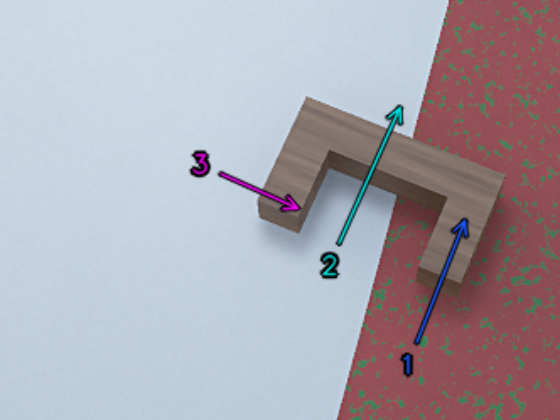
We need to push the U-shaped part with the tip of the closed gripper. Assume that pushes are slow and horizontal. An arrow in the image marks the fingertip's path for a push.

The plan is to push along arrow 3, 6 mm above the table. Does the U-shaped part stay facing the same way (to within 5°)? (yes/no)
no
